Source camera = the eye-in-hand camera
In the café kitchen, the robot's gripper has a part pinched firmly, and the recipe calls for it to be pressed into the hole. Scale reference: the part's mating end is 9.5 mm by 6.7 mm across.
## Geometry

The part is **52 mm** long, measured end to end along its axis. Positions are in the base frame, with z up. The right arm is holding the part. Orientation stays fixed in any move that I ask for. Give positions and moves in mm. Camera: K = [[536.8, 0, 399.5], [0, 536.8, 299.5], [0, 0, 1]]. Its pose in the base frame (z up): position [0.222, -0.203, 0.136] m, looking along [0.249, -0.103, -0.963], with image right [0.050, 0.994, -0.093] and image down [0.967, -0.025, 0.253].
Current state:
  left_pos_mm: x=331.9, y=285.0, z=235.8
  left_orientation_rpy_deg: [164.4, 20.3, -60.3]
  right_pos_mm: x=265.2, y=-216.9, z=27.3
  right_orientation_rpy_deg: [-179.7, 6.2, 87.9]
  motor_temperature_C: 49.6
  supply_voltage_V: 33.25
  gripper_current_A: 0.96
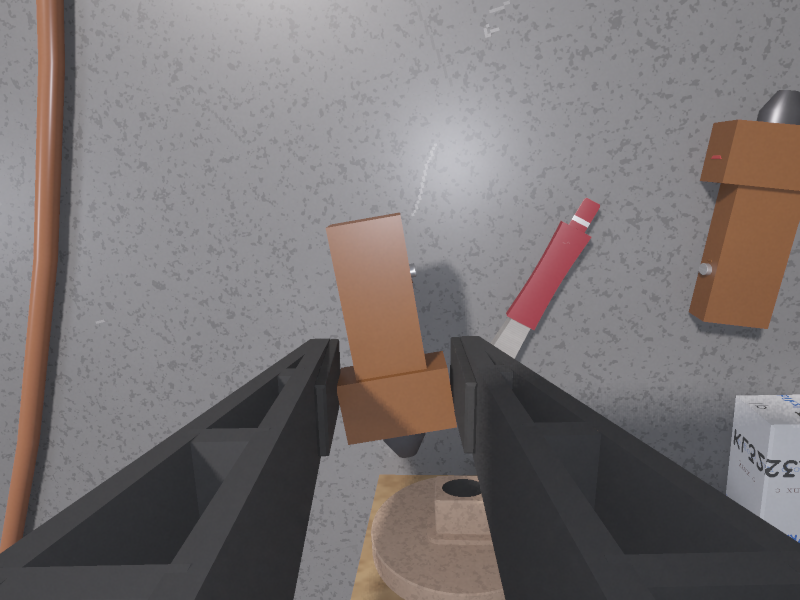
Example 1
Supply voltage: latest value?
33.25 V
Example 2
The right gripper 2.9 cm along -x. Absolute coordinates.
x=236.2, y=-216.9, z=27.3
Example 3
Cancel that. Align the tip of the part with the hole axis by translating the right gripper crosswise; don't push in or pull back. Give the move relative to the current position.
x=0.0, y=12.1, z=-2.7
